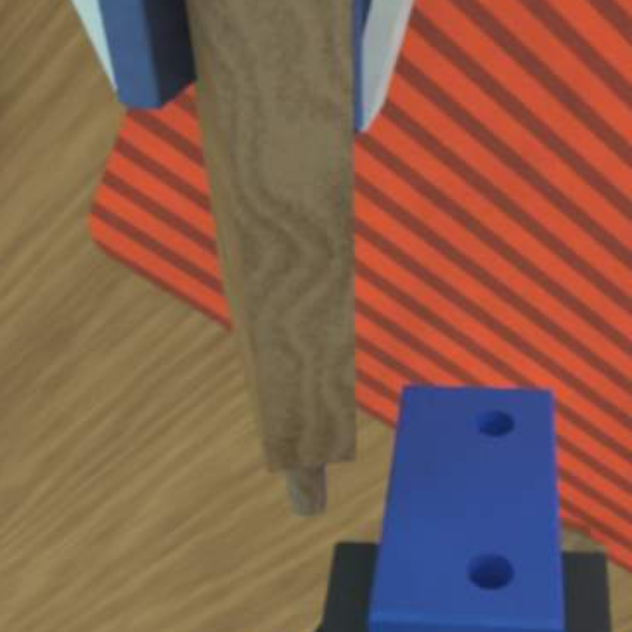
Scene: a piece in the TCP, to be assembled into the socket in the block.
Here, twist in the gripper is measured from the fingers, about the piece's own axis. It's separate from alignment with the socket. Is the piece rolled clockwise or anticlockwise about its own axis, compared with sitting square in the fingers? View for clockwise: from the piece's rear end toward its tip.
Anticlockwise
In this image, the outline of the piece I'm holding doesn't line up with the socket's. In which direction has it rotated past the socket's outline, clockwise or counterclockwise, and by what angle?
Counterclockwise, 20°.
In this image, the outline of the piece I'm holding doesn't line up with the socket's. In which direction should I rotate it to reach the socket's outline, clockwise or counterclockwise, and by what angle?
Clockwise, 20°.
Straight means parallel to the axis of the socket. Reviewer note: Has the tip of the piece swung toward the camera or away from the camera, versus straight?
The tip has swung 3° toward the camera.
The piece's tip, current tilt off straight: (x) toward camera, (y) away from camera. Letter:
x
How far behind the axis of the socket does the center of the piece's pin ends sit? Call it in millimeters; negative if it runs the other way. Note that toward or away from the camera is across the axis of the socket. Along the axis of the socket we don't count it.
13.2
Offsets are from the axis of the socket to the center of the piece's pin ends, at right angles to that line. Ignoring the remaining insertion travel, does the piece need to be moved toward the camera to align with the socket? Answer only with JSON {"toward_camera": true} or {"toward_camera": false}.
{"toward_camera": true}
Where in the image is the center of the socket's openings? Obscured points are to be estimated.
(492,491)
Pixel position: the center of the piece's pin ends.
(289,441)
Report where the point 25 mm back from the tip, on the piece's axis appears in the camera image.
(274,284)
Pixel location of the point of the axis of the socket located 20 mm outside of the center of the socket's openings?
(501,375)
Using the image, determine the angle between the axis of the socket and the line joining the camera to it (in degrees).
46
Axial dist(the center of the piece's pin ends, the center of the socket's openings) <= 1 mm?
Yes
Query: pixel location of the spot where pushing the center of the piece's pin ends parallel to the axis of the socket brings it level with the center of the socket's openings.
(290,444)
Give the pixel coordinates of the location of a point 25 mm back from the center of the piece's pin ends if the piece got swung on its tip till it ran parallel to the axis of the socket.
(258,289)
